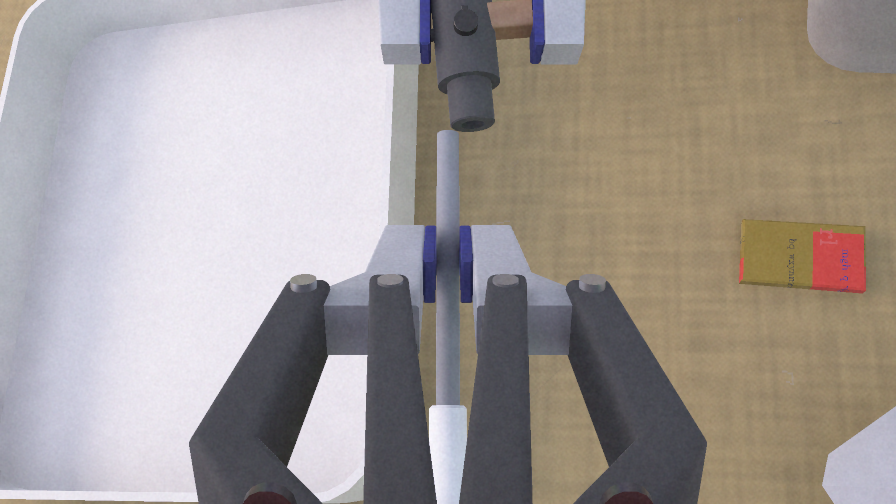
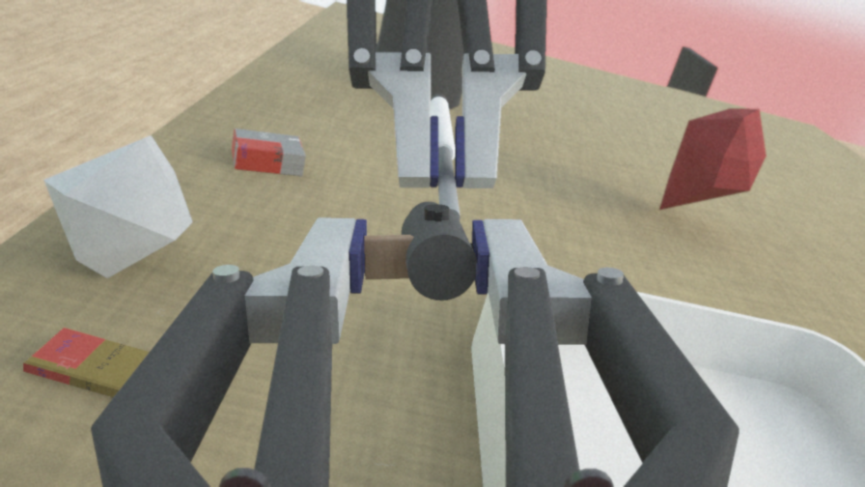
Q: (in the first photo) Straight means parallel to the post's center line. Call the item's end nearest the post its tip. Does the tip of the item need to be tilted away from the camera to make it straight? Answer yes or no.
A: no
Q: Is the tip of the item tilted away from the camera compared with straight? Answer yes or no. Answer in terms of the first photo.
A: yes
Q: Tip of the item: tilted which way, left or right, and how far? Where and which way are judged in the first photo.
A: 5° to the right
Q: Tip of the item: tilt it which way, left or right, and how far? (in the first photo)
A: 5° to the left
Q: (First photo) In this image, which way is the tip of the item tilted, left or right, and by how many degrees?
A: Right, 5 degrees
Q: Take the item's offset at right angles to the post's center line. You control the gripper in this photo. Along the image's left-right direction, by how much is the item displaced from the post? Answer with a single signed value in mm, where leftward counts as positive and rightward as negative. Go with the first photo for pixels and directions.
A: -5.8 mm
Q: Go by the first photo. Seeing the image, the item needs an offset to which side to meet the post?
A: The left
